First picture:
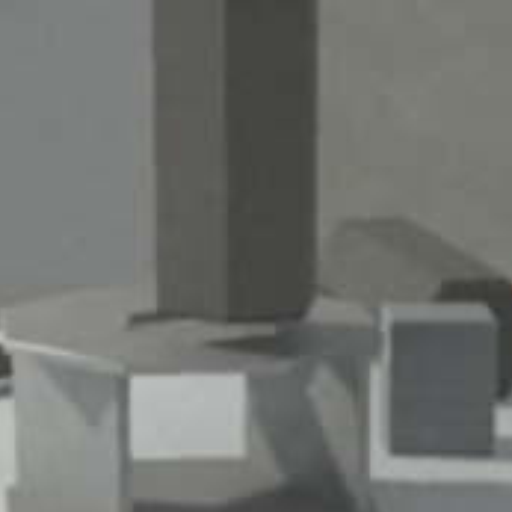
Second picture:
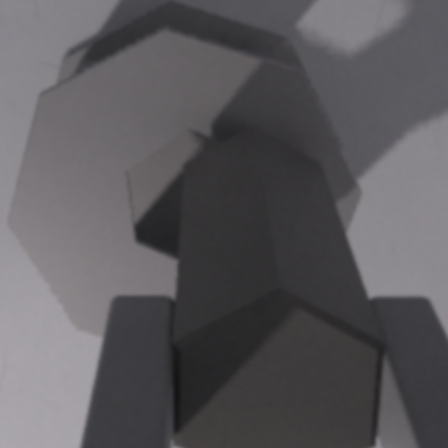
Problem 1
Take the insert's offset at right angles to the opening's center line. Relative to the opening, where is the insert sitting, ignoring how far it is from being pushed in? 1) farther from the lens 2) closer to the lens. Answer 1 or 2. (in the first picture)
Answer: 2

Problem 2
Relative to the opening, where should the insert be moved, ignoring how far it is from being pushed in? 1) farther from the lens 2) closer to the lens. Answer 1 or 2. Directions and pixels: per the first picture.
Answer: 1

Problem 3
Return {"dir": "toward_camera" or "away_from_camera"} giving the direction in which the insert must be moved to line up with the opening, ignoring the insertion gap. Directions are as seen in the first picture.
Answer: {"dir": "away_from_camera"}

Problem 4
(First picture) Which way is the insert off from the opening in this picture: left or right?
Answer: right

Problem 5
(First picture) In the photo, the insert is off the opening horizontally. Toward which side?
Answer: The right side

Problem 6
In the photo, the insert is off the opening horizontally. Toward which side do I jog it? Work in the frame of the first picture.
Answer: The left side
